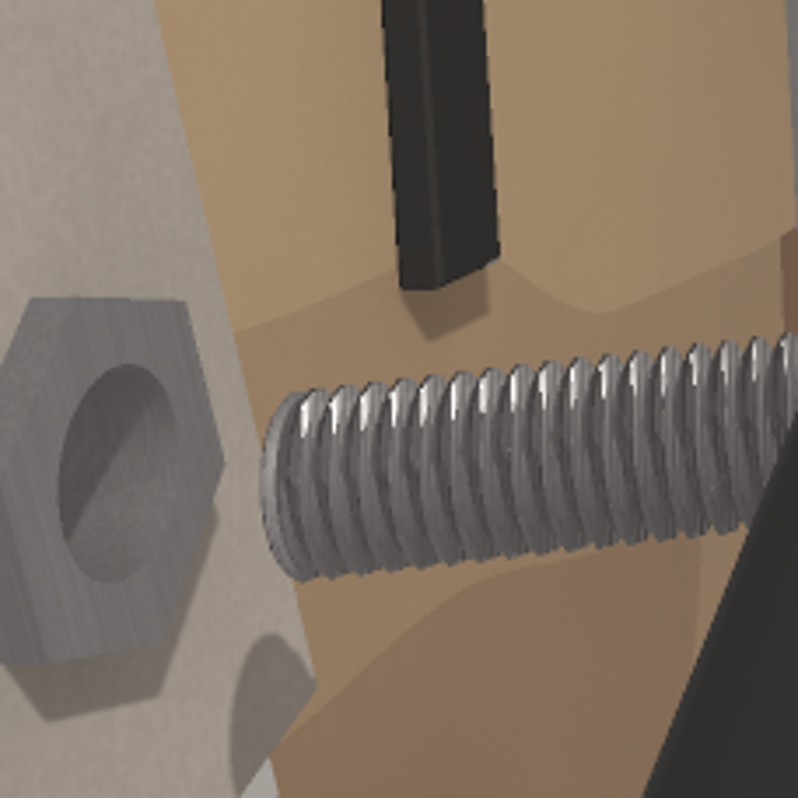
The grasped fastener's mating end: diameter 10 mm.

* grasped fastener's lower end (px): (295, 485)
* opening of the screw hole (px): (121, 472)
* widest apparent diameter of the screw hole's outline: 221 px
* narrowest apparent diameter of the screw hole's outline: 119 px
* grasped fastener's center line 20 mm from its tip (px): (663, 443)
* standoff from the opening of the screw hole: 0.87 cm
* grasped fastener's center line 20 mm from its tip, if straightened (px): (649, 480)
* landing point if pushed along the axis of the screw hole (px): (148, 488)
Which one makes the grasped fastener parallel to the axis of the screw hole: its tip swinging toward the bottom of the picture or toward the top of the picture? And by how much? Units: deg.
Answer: up, 5.2°
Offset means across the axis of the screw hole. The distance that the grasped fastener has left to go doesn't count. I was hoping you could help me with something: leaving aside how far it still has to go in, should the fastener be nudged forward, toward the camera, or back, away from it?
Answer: forward
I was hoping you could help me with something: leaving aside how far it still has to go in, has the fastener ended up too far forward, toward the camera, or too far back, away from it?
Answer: back
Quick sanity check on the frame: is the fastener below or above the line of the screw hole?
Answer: Below
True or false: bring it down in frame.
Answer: False
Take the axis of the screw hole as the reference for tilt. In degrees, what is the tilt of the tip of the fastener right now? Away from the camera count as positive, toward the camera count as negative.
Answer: -6.6°
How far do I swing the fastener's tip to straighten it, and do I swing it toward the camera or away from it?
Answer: 6.6°, away from the camera
